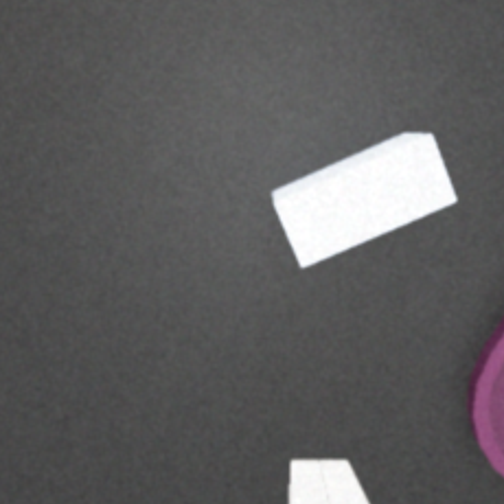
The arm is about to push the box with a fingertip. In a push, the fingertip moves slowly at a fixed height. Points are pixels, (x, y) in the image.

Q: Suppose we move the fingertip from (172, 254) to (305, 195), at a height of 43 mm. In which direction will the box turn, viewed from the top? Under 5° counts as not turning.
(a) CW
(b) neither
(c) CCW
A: a
